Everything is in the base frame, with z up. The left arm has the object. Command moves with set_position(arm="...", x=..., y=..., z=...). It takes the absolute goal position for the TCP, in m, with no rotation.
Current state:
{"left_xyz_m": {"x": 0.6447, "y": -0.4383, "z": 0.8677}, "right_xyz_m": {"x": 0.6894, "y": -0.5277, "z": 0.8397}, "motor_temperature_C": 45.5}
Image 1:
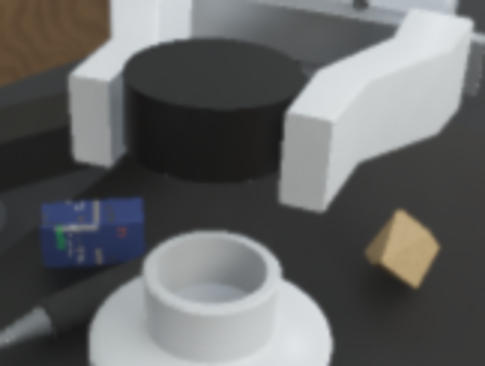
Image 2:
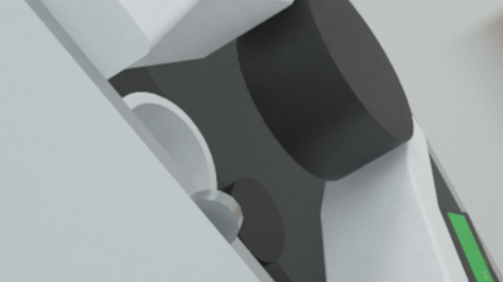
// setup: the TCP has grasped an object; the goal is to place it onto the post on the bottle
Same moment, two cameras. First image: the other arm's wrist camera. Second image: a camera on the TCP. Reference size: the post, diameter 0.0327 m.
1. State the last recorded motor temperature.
45.5 C

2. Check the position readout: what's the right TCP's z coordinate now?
0.8397

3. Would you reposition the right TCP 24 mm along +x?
set_position(arm="right", x=0.7134, y=-0.5277, z=0.8397)

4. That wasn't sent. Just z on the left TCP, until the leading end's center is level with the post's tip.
set_position(arm="left", x=0.6447, y=-0.4383, z=0.8347)
